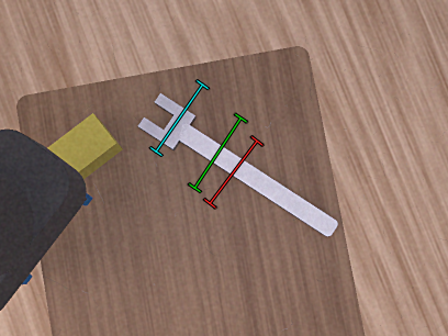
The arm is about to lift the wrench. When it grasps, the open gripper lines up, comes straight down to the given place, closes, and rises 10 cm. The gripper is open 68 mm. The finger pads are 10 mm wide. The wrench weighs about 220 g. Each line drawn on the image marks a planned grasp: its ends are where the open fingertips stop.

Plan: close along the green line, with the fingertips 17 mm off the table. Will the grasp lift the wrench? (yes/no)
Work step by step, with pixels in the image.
Open fingertips: (194, 187) and (240, 118)
Way in: clear.
Between the pads: nothing. They close 8 mm short of it.
Answer: no
